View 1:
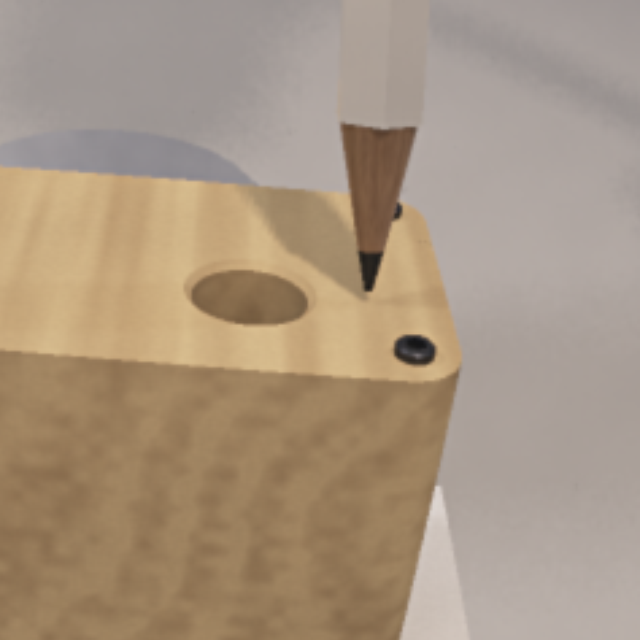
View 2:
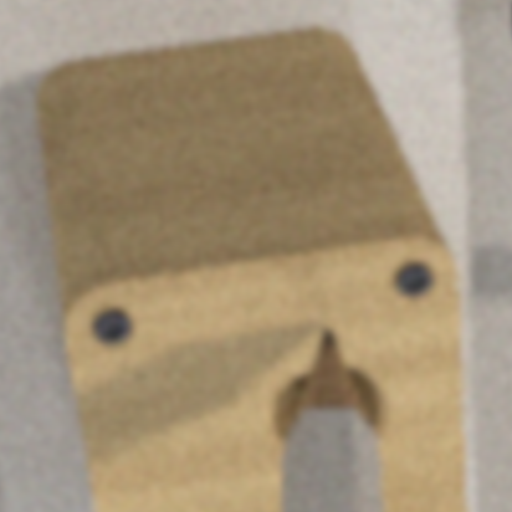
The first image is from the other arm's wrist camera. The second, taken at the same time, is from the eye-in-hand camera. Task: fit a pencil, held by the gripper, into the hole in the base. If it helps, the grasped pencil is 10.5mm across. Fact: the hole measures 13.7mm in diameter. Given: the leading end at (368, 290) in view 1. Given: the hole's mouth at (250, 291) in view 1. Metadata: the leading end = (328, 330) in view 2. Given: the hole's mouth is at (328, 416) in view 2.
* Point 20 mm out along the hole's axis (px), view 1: (266, 131)
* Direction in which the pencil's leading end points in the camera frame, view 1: [-0.02, 0.94, 0.33]
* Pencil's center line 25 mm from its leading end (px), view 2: (331, 471)
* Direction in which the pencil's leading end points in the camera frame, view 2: [-0.05, -0.59, 0.81]
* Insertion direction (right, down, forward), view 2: [-0.22, -0.53, 0.82]
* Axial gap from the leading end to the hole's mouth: 1.6 mm
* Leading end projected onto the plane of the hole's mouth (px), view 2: (325, 323)
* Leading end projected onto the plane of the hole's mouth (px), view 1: (366, 302)
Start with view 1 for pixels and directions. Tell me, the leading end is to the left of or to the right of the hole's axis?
Right
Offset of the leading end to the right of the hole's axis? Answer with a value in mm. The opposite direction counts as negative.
+13.5
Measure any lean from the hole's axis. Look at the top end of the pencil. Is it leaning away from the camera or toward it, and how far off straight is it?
Away from the camera, 10 degrees
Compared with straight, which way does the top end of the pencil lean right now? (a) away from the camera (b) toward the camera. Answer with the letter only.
a
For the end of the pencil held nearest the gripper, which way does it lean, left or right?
left
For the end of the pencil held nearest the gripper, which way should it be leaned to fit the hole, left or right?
right
